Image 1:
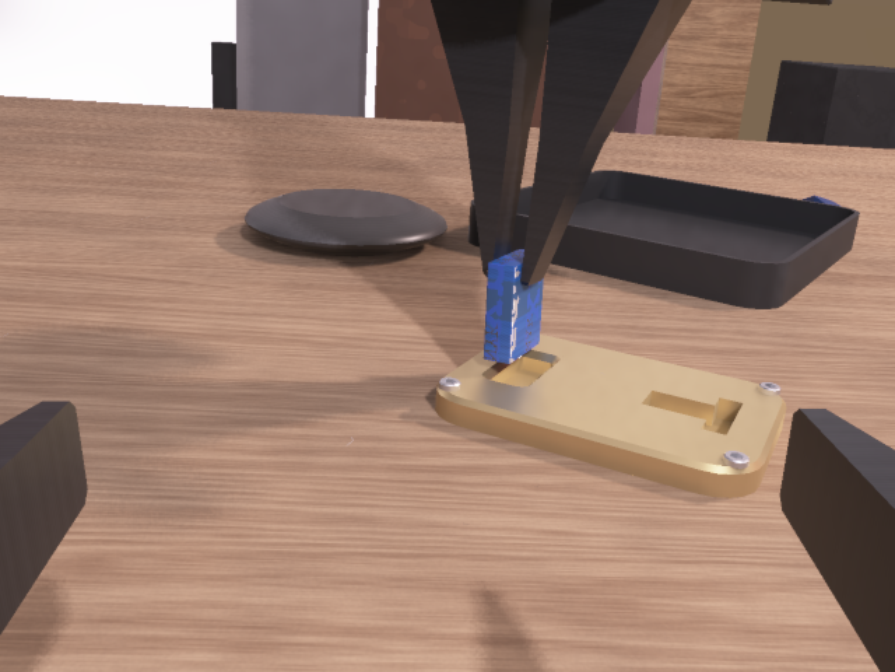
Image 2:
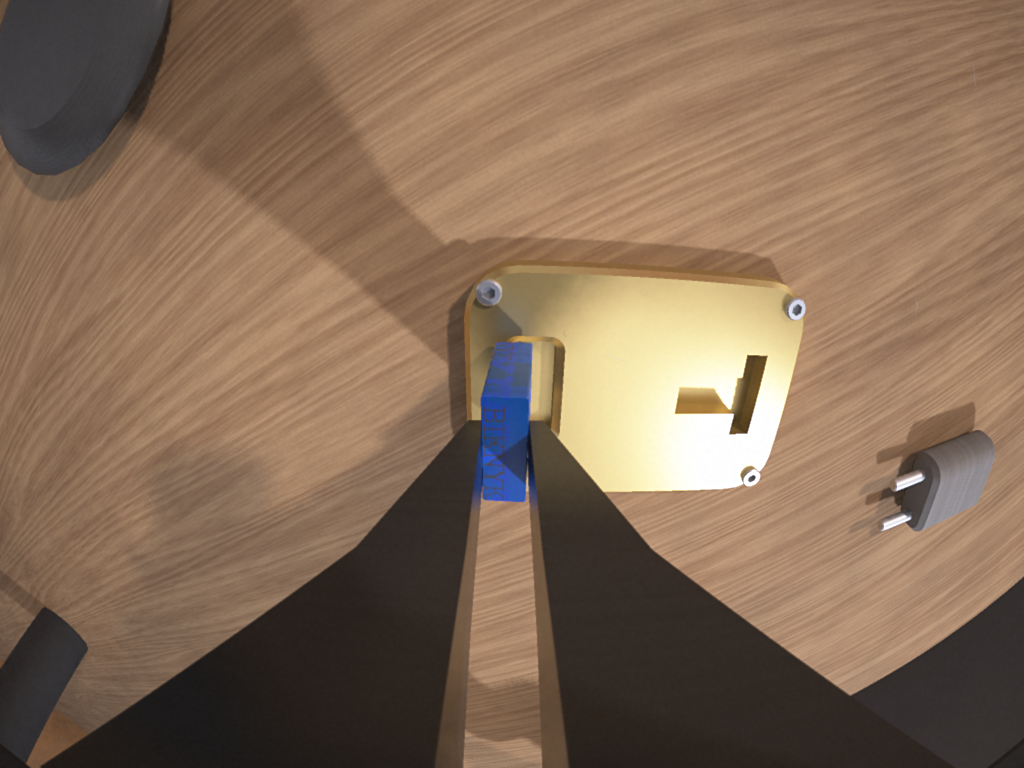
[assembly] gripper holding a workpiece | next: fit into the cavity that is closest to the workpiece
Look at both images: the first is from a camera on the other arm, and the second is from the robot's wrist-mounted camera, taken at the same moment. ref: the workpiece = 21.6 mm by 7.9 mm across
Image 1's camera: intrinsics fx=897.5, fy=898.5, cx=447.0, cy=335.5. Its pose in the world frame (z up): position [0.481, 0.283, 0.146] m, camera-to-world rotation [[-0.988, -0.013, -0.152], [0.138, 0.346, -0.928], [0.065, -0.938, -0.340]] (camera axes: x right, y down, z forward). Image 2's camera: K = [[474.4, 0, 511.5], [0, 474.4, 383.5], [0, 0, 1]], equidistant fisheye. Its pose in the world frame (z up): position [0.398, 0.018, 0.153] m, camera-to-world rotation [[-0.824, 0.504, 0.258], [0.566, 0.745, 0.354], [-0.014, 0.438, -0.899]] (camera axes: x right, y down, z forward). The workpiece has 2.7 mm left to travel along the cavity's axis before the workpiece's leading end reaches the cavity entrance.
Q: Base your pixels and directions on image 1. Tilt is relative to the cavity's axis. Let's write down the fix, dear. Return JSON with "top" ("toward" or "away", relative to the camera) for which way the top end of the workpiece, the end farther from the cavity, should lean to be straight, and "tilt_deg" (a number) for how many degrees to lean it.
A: {"top": "toward", "tilt_deg": 2}
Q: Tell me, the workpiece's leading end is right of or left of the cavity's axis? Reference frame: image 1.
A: Left
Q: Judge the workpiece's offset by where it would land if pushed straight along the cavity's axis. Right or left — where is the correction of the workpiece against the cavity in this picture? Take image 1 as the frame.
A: Right
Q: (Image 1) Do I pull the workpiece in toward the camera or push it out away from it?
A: Pull it in toward the camera, 3.9 mm.
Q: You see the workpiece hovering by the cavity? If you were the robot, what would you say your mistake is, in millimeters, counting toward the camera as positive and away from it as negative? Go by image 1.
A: -3.9 mm
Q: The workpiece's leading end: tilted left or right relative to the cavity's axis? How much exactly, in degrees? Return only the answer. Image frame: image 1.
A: Right, 2°
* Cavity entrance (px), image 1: x=522, y=366
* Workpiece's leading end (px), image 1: x=512, y=351
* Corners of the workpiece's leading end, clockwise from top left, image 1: x=482, y=359, x=514, y=338, x=539, y=343, x=509, y=364
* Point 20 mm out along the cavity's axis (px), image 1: x=529, y=296
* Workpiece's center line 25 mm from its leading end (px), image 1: x=517, y=262
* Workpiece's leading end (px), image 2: x=513, y=388
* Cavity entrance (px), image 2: x=532, y=393
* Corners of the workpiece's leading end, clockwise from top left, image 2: x=495, y=341, x=532, y=342, x=529, y=431, x=495, y=429
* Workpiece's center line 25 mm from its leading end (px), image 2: x=504, y=448
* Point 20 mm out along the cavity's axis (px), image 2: x=534, y=440
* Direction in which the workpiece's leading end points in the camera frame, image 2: [0.06, -0.41, 0.91]
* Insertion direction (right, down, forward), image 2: [0.01, -0.44, 0.90]
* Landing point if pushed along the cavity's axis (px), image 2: x=513, y=382
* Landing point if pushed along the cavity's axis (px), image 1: x=511, y=360
